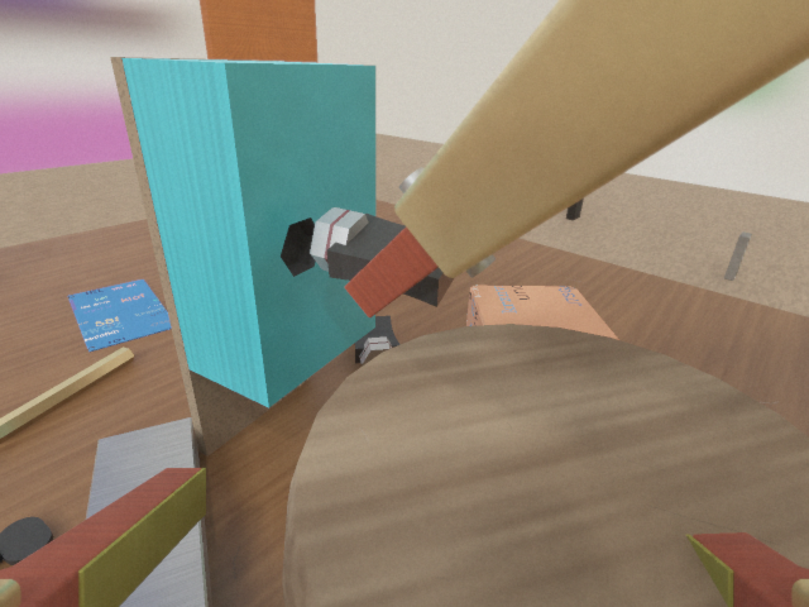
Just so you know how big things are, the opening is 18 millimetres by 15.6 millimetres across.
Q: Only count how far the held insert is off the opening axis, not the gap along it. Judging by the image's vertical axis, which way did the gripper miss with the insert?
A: Up
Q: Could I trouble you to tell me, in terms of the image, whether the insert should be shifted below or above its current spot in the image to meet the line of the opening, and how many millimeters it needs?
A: Below, 4.1 mm
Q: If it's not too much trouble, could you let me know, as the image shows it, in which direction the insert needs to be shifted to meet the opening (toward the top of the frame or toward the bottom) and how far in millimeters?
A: Toward the bottom of the frame, 4.1 mm
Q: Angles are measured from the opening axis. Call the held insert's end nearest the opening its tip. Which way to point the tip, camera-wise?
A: Away from the camera.
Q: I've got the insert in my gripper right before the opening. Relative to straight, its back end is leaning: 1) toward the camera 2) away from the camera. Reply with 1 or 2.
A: 2
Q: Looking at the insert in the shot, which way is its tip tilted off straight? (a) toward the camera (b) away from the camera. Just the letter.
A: a
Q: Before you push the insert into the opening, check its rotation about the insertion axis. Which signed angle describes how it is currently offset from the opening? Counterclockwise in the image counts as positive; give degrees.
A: +10.3°
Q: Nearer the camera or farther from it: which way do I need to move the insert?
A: Farther from it.
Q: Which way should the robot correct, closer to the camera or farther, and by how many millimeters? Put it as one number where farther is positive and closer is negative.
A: +2.0 mm
